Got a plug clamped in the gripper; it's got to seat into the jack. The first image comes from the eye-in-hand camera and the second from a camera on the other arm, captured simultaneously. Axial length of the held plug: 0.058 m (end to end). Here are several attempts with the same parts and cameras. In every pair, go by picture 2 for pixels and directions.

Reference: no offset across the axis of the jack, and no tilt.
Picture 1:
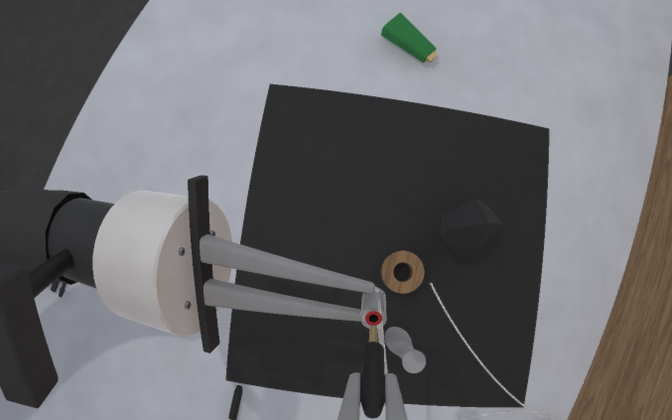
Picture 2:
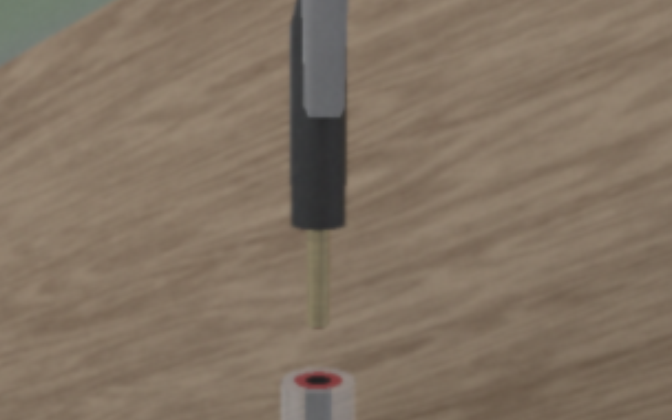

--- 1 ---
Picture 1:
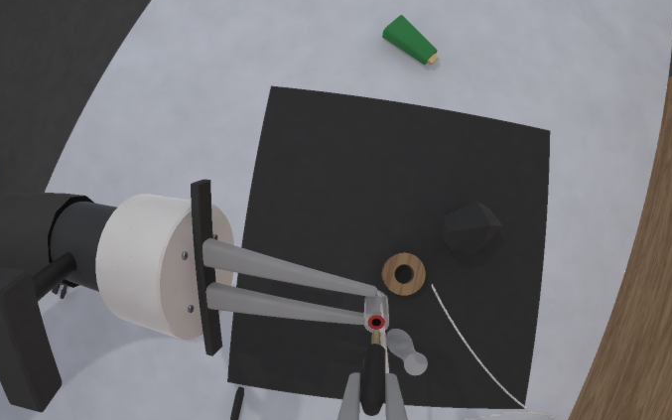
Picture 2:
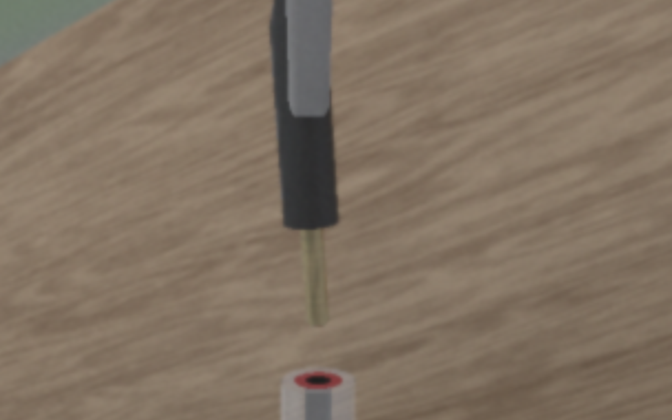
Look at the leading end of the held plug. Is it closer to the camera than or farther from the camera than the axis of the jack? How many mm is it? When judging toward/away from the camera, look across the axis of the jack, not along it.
0.0 mm
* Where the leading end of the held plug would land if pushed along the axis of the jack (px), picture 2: [318, 380]

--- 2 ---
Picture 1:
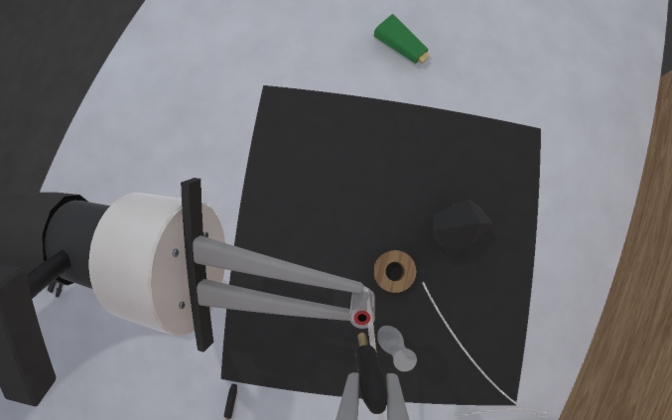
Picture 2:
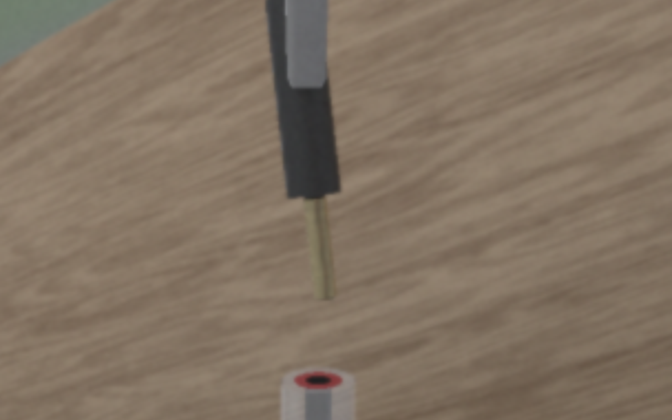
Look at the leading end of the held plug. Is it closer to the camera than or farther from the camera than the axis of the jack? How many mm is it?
0.2 mm farther
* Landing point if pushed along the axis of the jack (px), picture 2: [326, 379]

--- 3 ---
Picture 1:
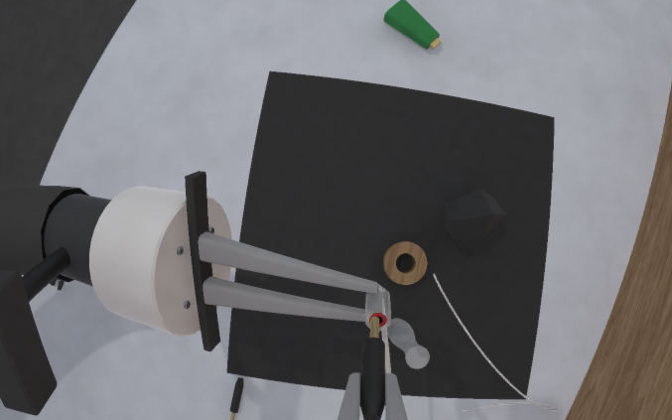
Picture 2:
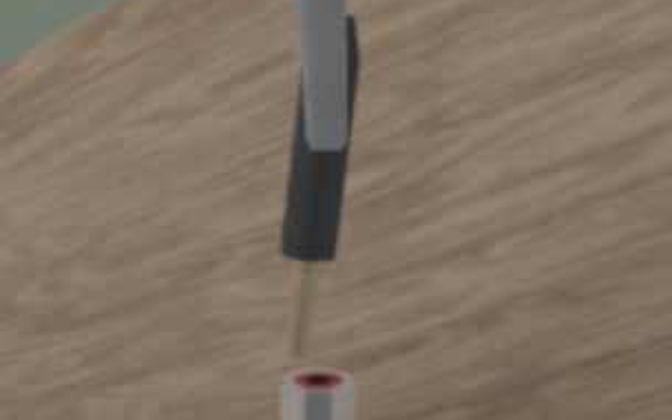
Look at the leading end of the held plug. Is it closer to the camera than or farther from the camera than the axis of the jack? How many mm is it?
1.7 mm closer
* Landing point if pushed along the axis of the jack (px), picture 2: [295, 384]

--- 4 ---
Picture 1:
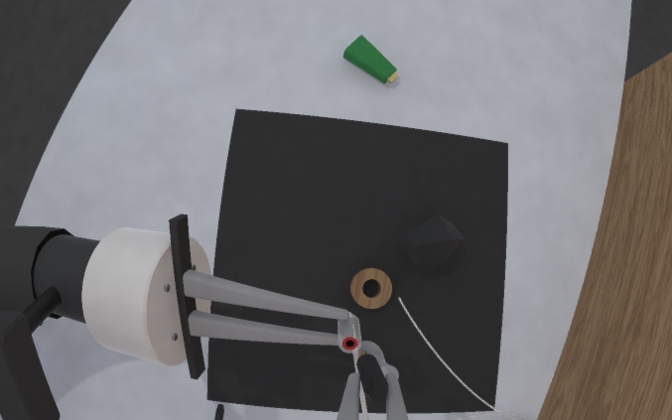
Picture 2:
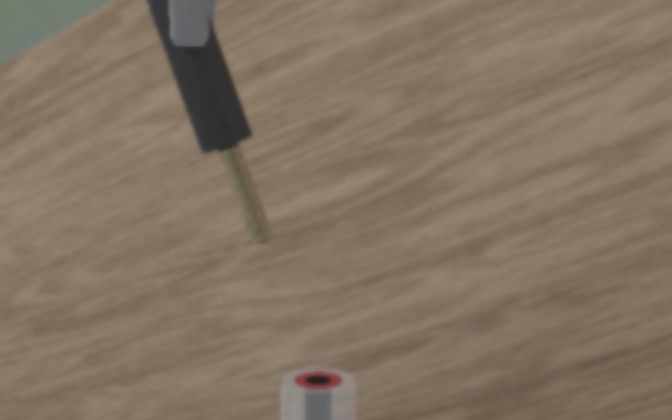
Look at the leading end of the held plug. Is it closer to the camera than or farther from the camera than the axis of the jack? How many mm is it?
5.6 mm farther
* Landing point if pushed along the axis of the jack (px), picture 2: [265, 369]

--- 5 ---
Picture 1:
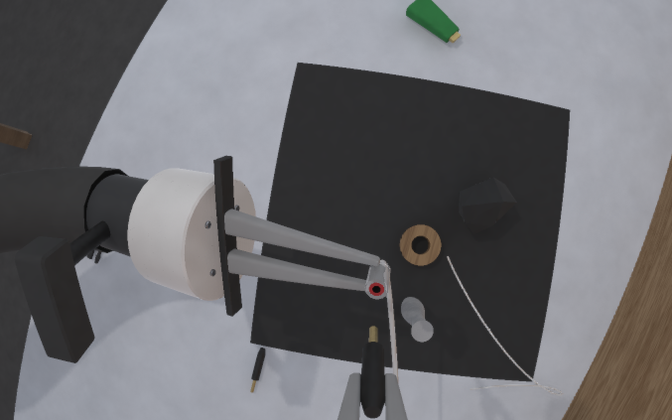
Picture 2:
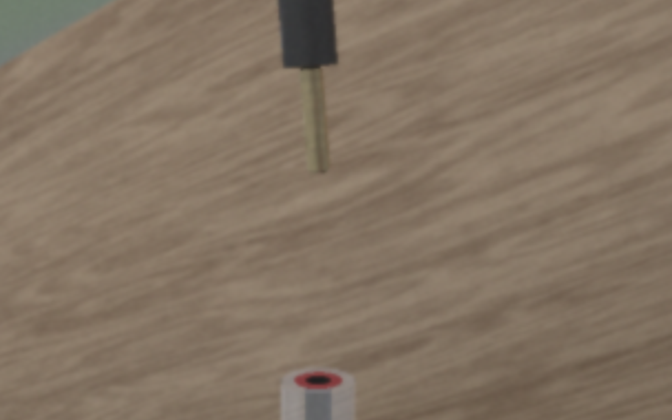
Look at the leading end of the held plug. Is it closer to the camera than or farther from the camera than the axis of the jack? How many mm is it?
1.7 mm farther
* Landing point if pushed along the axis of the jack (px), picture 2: [319, 376]
